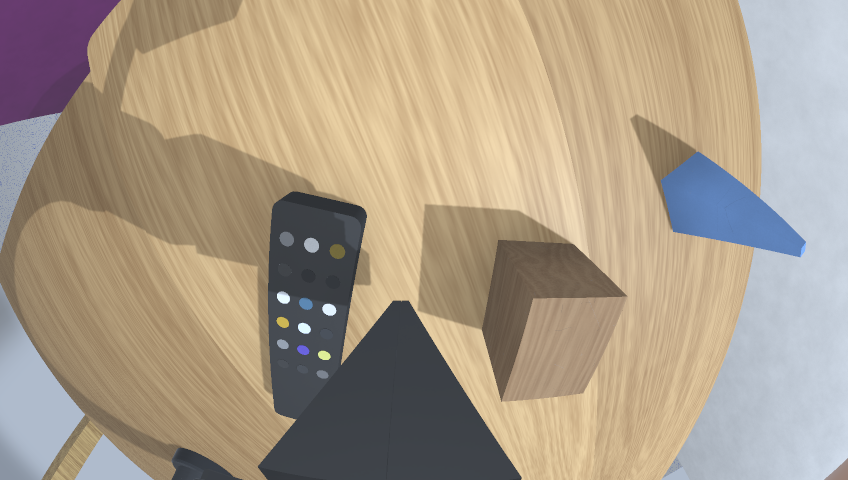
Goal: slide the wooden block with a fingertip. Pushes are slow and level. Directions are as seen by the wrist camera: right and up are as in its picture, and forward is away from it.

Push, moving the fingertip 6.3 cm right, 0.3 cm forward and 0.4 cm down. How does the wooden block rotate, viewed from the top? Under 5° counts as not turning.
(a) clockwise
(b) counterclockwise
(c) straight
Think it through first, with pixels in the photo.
The push goes from [401, 315] to [538, 318].
In the photo, it goes mostly right.
The center of mass is at [543, 317].
The push's line passes through the center of mass.
Pushing right, through the center of mass, slides it with almost no turn.
Answer: c
